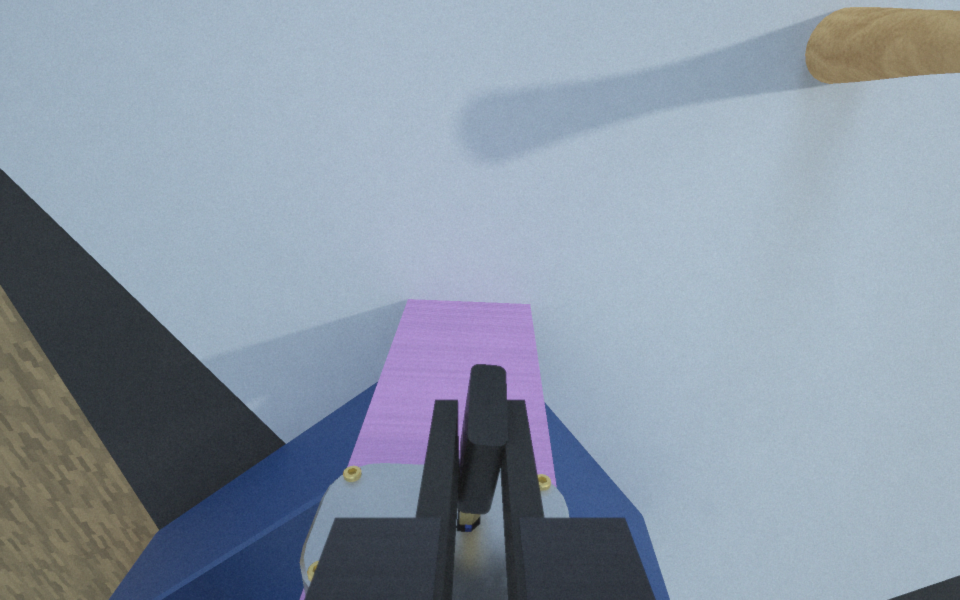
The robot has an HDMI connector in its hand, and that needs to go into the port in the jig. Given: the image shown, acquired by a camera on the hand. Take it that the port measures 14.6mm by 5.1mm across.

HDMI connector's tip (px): (470, 494)
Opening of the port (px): (469, 505)
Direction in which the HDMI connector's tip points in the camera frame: [-0.11, 0.75, 0.66]
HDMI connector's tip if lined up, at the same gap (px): (470, 495)
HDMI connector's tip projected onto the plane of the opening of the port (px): (470, 504)

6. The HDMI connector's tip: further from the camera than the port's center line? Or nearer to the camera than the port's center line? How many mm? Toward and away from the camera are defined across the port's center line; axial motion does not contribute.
0 mm

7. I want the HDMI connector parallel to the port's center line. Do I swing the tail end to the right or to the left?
Left

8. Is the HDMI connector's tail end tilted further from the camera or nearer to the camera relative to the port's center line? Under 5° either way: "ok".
Nearer

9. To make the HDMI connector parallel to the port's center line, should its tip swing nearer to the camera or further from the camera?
Nearer
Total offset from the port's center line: 0 mm
